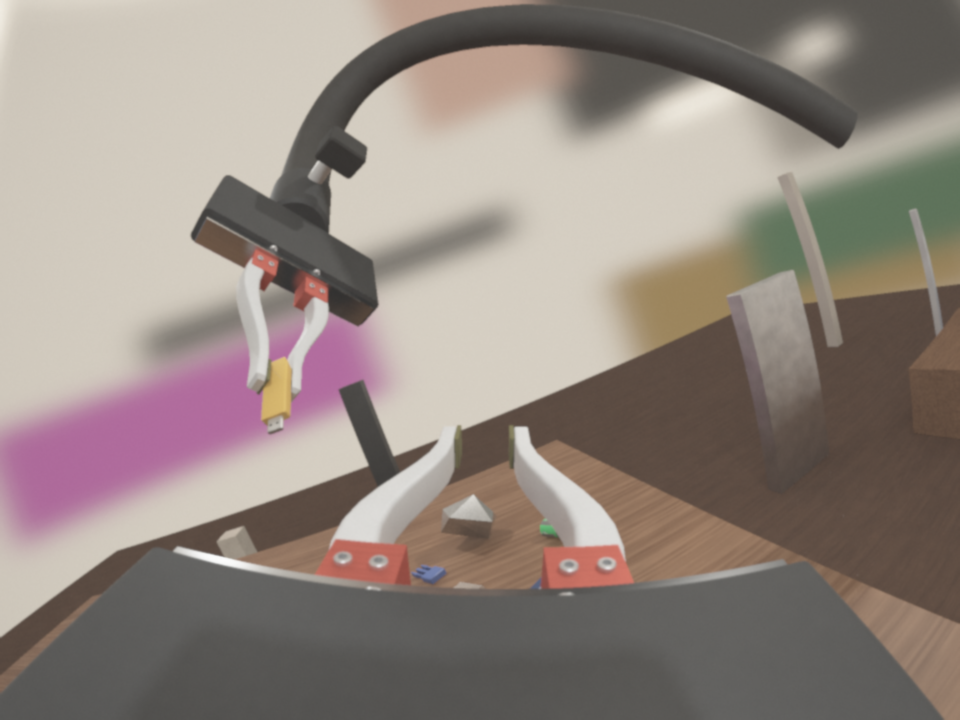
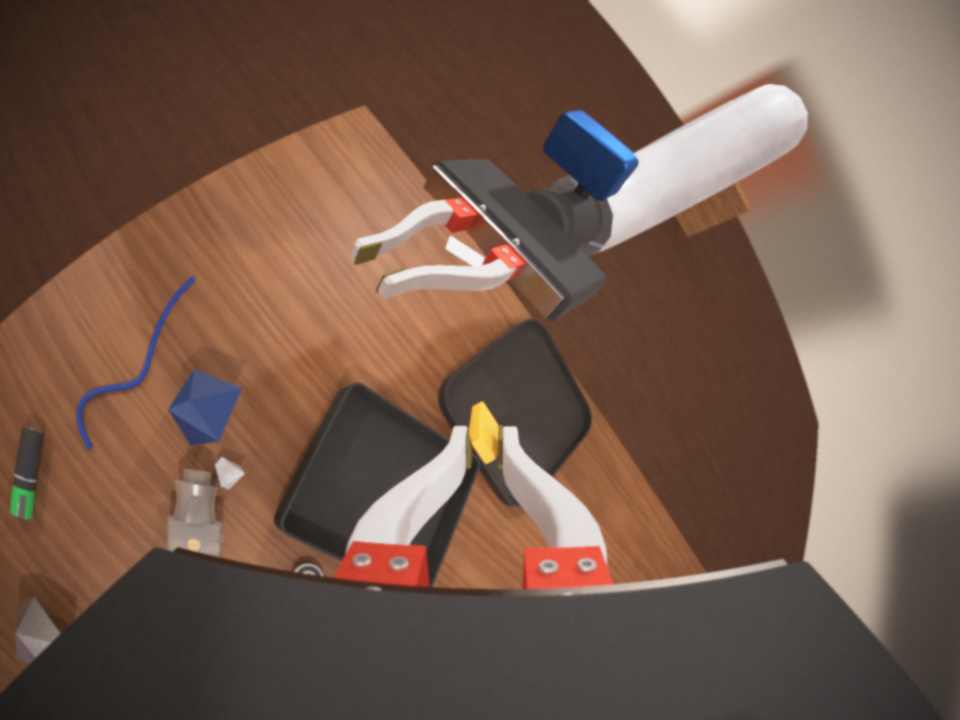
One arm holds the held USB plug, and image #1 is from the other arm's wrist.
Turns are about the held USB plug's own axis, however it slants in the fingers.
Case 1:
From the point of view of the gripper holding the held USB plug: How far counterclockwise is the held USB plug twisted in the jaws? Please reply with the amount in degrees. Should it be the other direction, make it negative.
+31
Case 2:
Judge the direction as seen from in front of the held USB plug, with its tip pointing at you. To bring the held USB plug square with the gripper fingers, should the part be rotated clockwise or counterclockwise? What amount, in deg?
counterclockwise, 31 degrees
